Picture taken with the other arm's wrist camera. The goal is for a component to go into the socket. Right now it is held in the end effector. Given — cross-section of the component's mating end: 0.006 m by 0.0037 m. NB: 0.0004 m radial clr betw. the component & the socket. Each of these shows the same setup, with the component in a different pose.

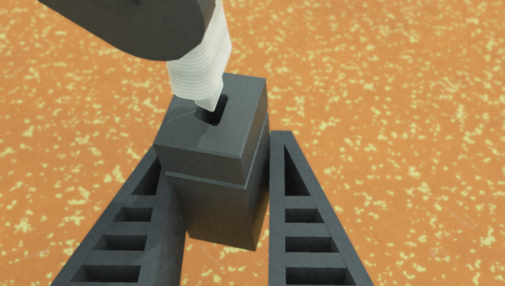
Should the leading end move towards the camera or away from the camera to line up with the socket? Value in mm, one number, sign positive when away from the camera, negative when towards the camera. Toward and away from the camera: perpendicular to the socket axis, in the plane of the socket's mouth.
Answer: 0.0
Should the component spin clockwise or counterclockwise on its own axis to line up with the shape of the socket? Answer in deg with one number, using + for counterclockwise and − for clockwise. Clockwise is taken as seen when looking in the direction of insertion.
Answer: 0
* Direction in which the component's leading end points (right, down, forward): [0.07, 0.57, 0.82]

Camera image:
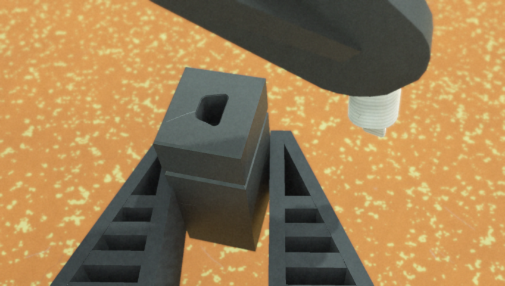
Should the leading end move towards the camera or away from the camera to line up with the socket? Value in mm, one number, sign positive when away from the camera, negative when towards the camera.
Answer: +4.1
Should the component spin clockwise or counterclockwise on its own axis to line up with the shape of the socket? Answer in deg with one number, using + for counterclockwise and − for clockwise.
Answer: 0
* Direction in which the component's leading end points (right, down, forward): [0.17, 0.56, 0.81]

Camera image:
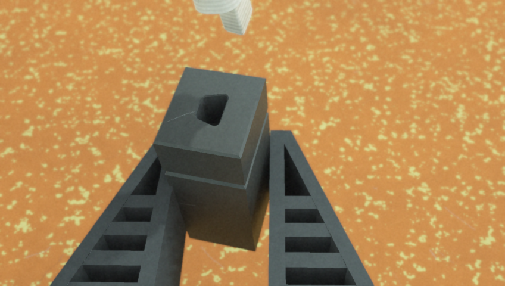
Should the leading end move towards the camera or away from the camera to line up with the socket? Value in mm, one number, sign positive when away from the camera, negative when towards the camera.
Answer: -6.6
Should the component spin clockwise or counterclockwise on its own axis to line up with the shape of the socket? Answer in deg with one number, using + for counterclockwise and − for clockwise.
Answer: 0
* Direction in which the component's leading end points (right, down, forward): [0.23, 0.59, 0.77]
